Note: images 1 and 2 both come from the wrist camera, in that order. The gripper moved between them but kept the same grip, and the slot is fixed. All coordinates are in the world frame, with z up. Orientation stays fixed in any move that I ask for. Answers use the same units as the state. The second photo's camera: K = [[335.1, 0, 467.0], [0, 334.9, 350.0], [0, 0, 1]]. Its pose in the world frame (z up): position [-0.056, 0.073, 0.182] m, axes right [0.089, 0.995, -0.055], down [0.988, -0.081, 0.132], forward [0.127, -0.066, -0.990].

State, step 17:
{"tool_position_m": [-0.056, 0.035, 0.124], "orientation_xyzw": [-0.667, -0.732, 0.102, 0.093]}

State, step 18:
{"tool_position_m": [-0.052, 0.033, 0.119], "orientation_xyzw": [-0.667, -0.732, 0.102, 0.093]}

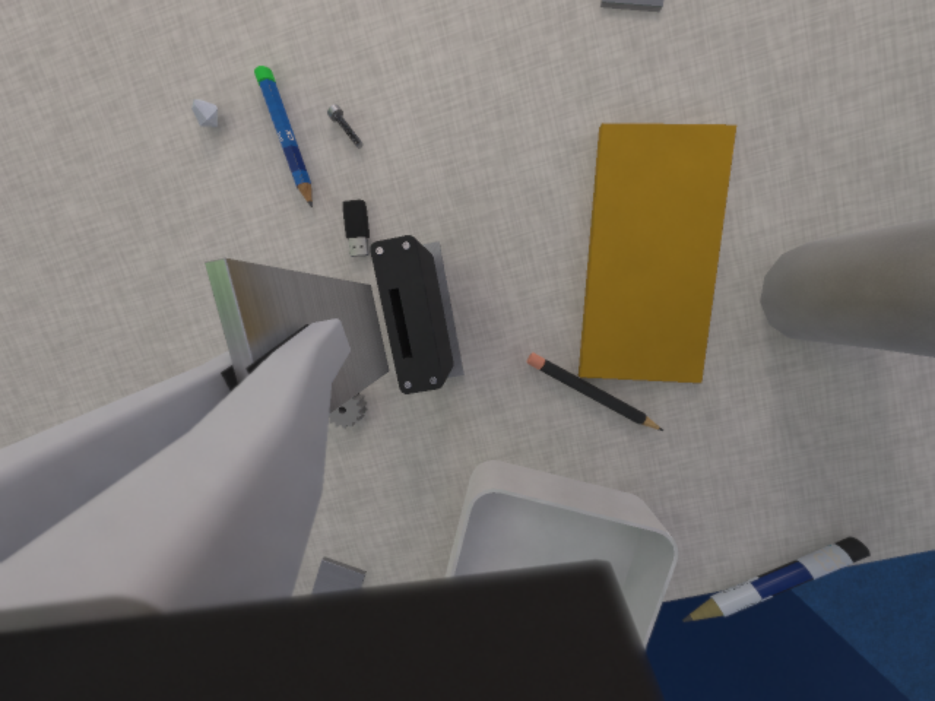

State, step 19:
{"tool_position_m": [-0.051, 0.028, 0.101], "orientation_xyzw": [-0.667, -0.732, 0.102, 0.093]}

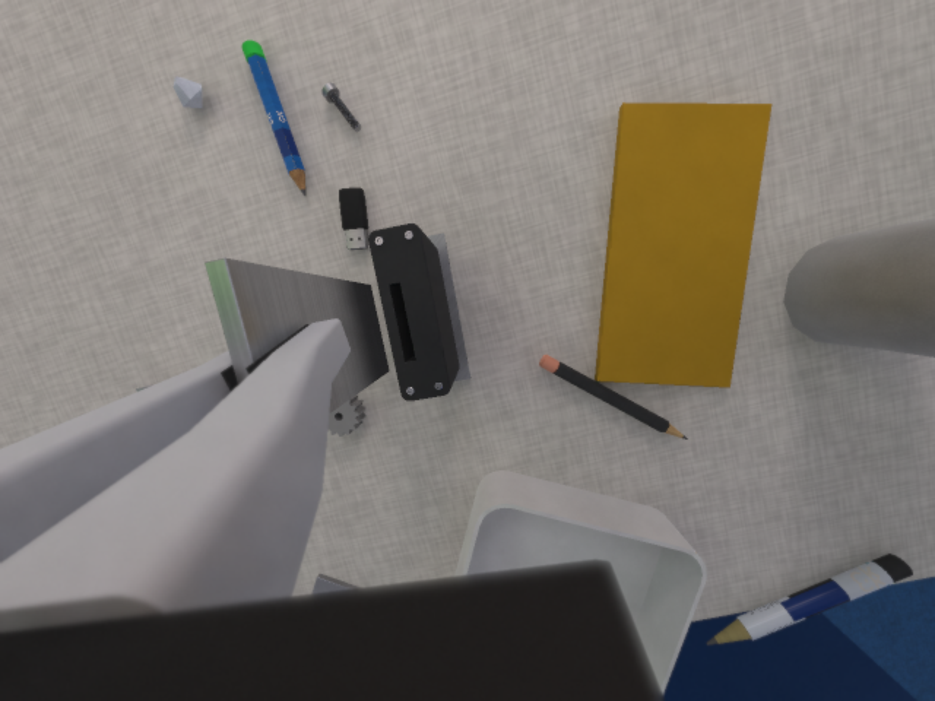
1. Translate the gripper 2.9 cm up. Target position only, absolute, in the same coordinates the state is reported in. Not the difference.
[-0.051, 0.028, 0.130]
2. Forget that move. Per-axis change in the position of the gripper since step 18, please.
[0.001, -0.005, -0.018]
